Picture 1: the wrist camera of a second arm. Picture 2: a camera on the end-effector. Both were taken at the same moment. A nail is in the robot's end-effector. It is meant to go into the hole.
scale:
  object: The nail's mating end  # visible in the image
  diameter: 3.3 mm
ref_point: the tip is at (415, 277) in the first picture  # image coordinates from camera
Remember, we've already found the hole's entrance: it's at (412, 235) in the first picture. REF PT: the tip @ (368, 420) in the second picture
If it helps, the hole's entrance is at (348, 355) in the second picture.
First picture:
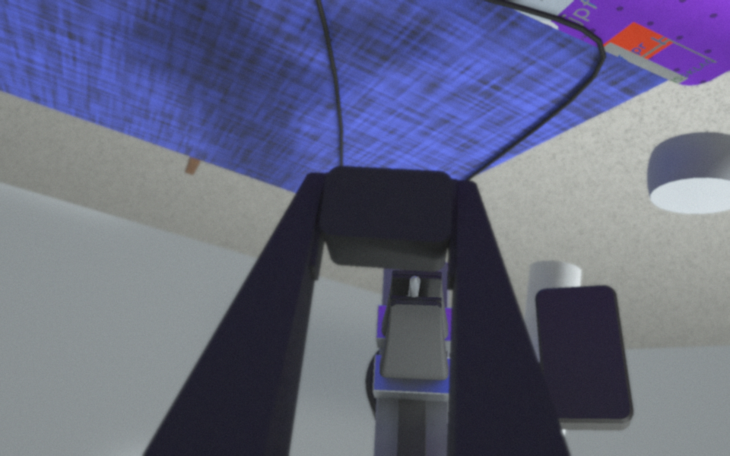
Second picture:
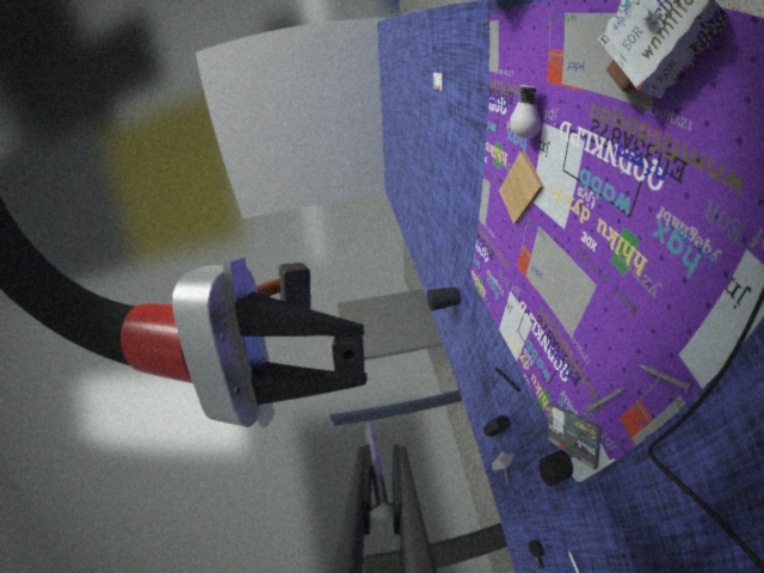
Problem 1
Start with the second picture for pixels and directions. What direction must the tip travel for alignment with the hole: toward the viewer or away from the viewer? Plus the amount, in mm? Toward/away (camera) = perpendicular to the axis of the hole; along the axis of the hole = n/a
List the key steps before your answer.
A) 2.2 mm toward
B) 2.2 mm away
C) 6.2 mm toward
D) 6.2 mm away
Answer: The second picture: tip at (368, 420), hole at (348, 355)
The first picture: tip at (415, 277), hole at (412, 235)
Let g be the gap along the axis, d the offset away from the second picture's camera, and s the offset to the right in the second picture
s ≈ 10.2 mm
In the second picture it looks 22.9 mm out along the axis: 0.48 g + 0.88 d - 0.06 s = 22.9
In the first picture it looks 1.2 mm across the axis (right is positive): -1.0 d - 0.1 s = 1.2
Solving: g = 53.1 mm, d = -2.2 mm
Final answer: B
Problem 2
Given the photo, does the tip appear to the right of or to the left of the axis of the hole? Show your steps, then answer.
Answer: Tip at (368, 420), hole at (348, 355)
Gap along the axis ≈ 53.1 mm
Pushed straight in, it lands at (368, 353)
Its miss has a component of 20.0 px to the right
Scale that way ≈ 1.96 px/mm
Offset = 20.0 / 1.96 = 10.2 mm
Final answer: Right
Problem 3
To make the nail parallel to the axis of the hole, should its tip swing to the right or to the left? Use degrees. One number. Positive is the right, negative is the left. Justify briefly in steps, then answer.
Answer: Tip at (368, 420)
30 mm back along its center line: (379, 486)
If it were straight, that would be at (368, 485)
The difference has a component of 11.0 px to the right
At about 3.53 px/mm, that's 11.0 / 3.53 = 3.1 mm
Its tail end leans asin(3.1 / 30) = 6° that way, so its tip points to the left
Final answer: 6
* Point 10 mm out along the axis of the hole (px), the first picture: (412, 253)
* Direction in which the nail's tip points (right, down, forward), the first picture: [-0.05, -0.33, -0.94]
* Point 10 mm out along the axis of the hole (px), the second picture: (347, 365)
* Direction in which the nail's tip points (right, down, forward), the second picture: [-0.14, -0.28, 0.95]
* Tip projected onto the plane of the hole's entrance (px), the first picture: (419, 194)
